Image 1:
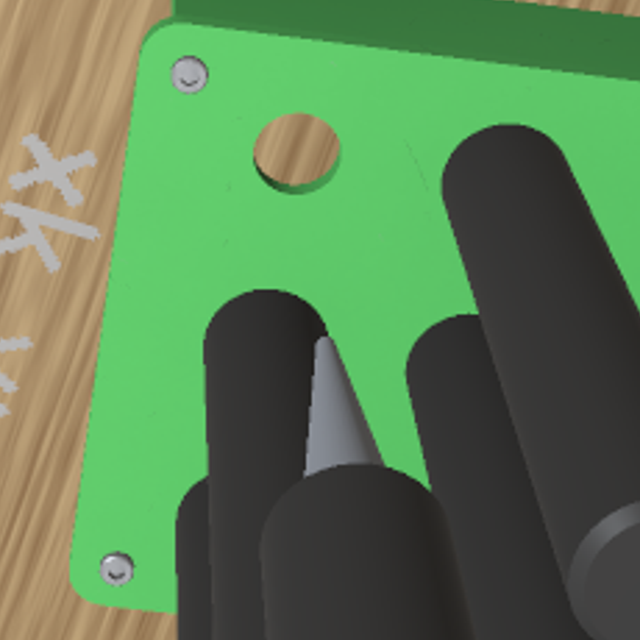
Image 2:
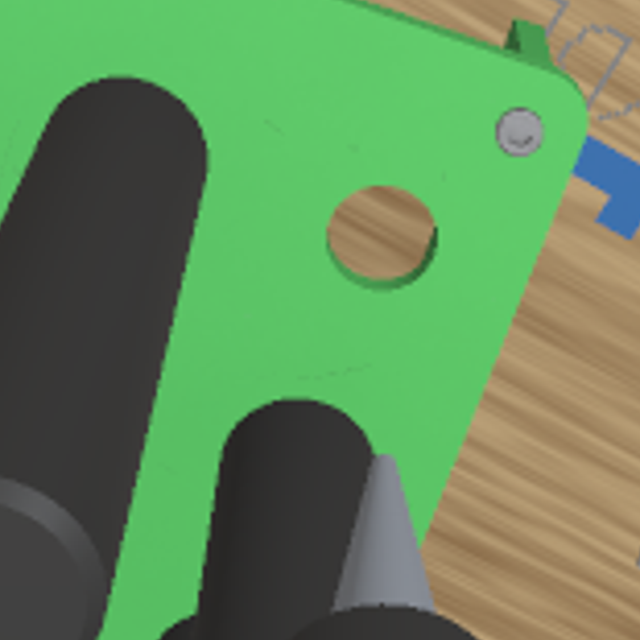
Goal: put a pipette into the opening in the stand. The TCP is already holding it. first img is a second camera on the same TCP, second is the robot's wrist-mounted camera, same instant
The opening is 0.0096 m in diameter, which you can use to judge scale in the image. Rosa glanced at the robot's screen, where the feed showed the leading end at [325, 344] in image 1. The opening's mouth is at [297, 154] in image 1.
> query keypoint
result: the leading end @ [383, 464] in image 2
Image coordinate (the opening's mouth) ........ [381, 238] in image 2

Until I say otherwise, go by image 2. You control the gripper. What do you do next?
It's lined up and straight, so slide it straight in.
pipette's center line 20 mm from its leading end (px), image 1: [343, 464]
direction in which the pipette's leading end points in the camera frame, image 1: [0.00, -0.31, 0.95]
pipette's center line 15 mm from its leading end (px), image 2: [383, 570]
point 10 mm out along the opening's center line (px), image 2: [381, 281]
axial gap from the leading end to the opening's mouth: 44 mm
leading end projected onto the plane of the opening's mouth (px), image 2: [384, 237]
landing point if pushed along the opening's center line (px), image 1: [295, 152]
